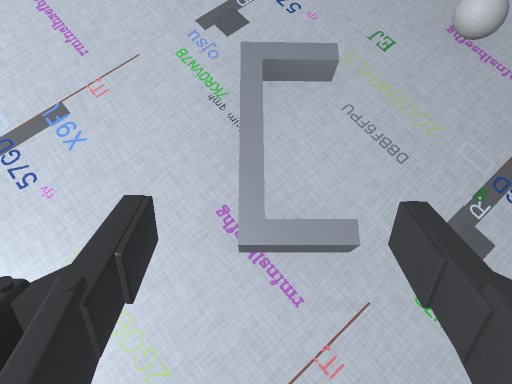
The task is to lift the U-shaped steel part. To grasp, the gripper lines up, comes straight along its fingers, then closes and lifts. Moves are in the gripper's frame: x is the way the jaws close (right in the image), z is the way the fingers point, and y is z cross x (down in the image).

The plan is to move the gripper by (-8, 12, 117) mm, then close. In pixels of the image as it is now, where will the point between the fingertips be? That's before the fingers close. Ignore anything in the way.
(253, 139)

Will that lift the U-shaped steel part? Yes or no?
Yes

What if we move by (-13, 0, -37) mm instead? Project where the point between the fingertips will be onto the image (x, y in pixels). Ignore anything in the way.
(237, 293)

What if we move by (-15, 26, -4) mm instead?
(234, 278)

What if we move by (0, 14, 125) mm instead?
(264, 137)

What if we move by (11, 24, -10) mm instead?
(302, 287)

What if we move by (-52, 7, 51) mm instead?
(169, 174)

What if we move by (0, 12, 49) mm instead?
(268, 186)

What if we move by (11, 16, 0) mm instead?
(300, 254)
